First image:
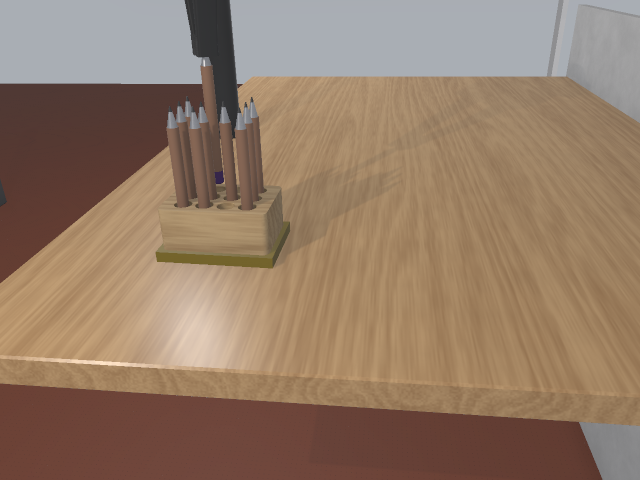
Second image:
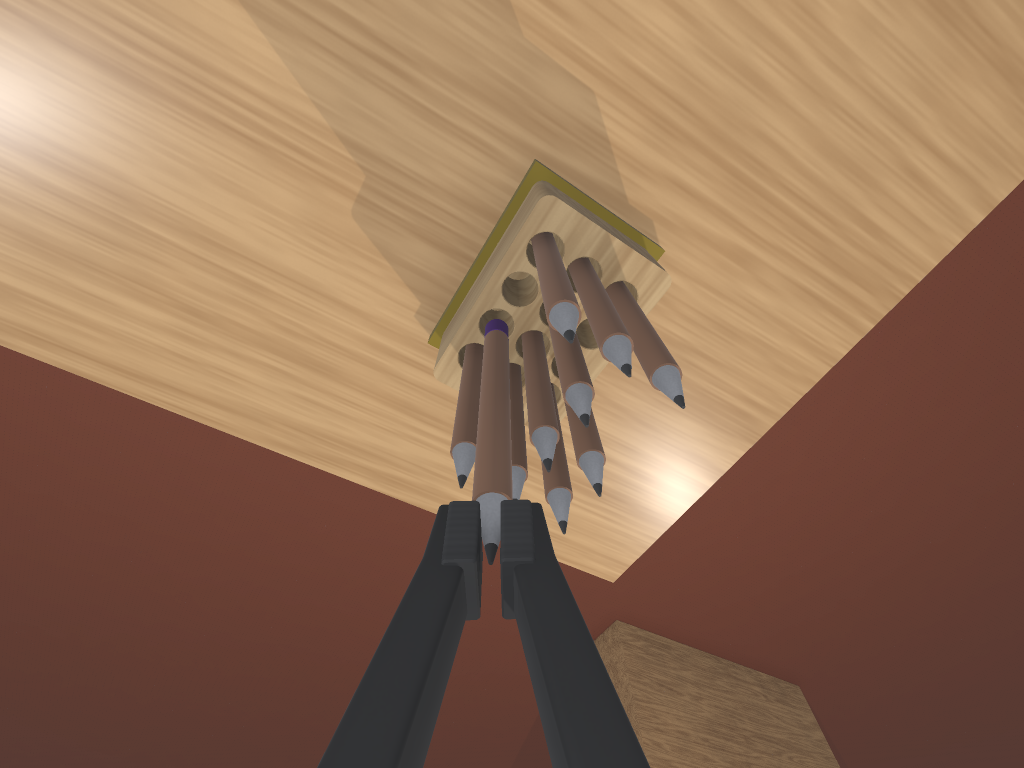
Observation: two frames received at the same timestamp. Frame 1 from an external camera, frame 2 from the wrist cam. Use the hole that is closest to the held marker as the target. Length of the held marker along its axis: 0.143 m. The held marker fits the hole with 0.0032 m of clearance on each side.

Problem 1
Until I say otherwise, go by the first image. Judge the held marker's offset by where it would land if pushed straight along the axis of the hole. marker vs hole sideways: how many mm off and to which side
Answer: 1.3 mm, right
